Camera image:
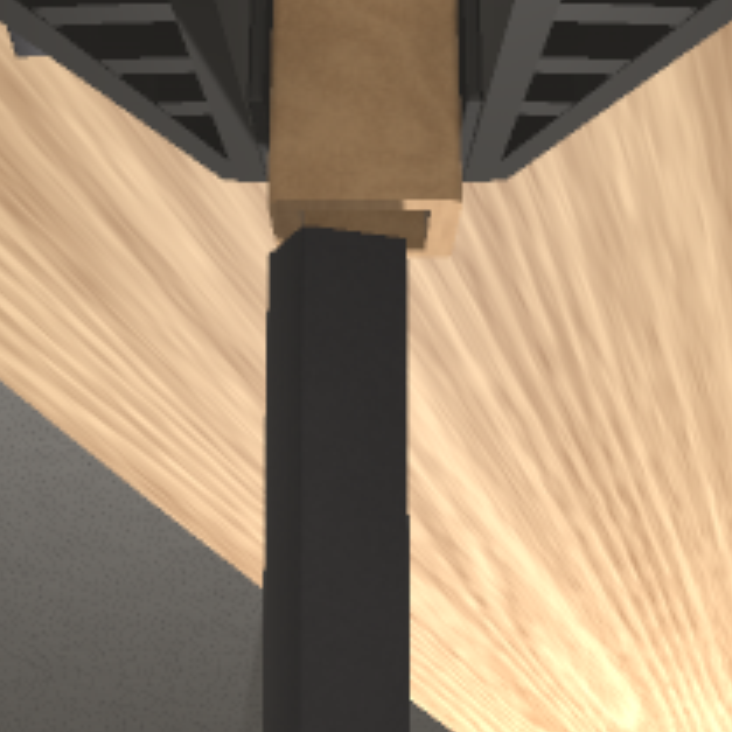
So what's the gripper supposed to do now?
Turn the held part 23 degrees counterclockwise, as seen from its back end. Move the held part 2.6 mm right and 0.7 mm closer to the camera. Then slide it straight in.
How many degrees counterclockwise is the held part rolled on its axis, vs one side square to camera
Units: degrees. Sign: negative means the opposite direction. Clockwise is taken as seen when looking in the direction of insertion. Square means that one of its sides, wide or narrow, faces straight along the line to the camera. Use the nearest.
-22
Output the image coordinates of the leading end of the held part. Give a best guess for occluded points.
x=336, y=247
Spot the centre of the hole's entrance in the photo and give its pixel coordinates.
x=365, y=230
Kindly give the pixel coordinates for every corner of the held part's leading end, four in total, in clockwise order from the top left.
x=265, y=256, x=303, y=224, x=409, y=238, x=365, y=268
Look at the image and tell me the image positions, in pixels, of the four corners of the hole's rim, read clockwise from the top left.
x=298, y=210, x=431, y=210, x=425, y=249, x=304, y=249
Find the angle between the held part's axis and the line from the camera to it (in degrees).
72
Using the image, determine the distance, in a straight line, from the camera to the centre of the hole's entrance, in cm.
11.5 cm
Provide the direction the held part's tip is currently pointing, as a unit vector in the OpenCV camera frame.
[0.00, -0.98, 0.20]
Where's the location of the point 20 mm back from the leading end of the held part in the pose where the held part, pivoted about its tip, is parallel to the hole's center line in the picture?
x=335, y=467
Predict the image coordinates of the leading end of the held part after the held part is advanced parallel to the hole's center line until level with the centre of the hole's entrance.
x=336, y=233
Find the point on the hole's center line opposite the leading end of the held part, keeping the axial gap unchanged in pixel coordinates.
x=365, y=245
